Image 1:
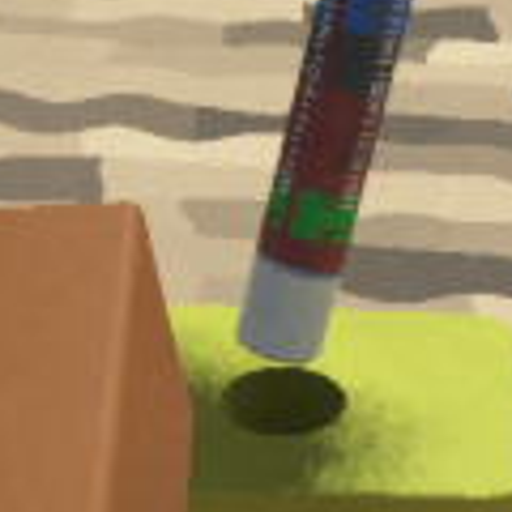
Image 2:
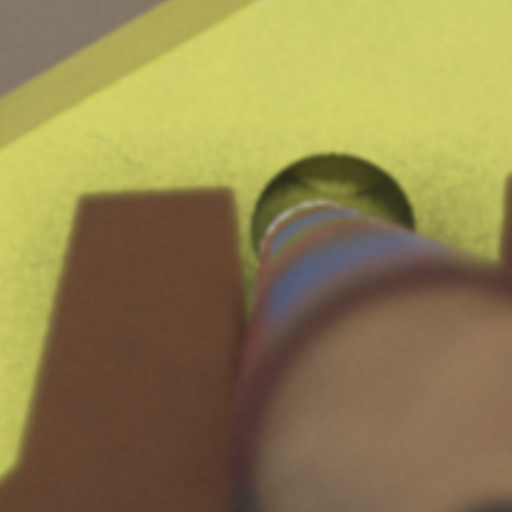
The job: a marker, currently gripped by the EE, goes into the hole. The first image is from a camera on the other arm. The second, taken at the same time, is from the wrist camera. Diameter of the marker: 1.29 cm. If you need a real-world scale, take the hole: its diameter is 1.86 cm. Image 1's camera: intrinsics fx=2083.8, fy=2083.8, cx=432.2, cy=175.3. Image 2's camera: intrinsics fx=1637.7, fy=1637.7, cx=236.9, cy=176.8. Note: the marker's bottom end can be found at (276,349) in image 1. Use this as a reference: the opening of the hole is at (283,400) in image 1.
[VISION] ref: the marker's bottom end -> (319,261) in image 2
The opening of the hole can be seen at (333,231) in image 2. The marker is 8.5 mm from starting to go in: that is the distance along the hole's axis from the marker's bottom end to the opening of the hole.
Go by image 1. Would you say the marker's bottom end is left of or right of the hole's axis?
left
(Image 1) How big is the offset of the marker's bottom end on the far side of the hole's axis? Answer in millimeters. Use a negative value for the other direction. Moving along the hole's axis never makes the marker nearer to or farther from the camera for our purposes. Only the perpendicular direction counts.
0.3
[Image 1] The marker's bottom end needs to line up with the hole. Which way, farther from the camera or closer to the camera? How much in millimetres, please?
0.3 mm closer
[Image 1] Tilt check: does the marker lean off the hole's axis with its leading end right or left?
left
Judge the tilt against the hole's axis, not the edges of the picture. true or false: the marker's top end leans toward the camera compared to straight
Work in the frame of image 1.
false
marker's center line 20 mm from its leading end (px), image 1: (309,220)
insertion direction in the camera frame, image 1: [-0.05, 0.89, 0.46]
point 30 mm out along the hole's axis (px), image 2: (324,339)
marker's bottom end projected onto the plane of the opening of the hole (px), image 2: (322,234)
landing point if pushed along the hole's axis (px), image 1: (275,399)
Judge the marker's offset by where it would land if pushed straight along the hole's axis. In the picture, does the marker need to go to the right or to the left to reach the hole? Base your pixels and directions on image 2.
It needs to go to the right.
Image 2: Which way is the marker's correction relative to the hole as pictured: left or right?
Right
